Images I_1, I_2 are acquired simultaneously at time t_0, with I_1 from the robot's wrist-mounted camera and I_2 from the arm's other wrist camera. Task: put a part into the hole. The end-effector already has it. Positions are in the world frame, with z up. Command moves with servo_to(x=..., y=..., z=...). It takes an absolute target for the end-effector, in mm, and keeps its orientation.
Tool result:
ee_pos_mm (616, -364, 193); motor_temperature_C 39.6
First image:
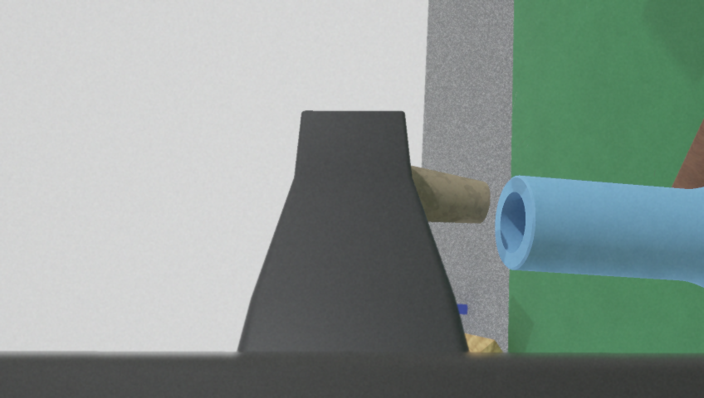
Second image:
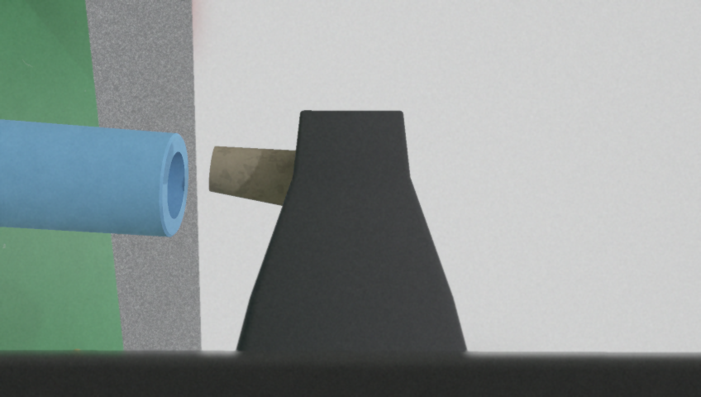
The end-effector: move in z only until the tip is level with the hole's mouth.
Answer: servo_to(x=616, y=-364, z=187)
